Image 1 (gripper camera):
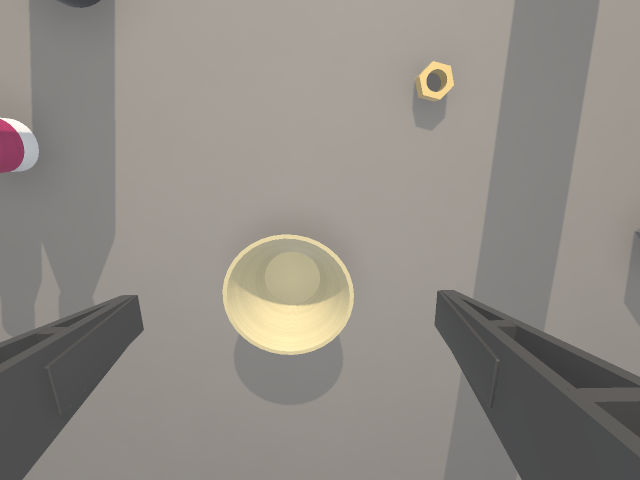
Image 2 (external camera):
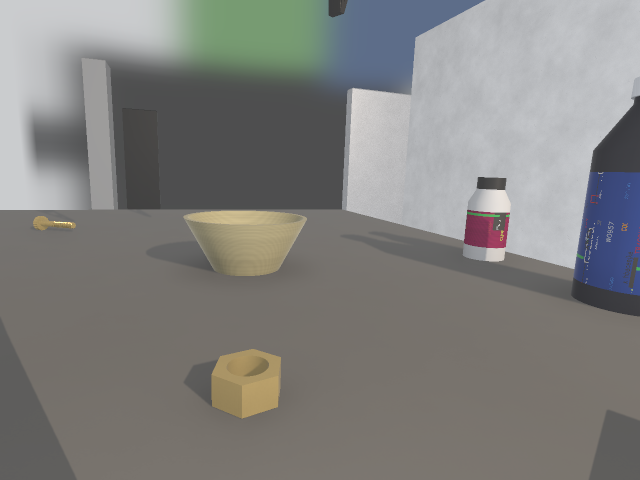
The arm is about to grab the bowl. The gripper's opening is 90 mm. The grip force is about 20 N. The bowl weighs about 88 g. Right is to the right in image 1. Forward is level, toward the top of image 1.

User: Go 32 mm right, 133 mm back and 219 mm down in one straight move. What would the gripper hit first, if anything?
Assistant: The bowl
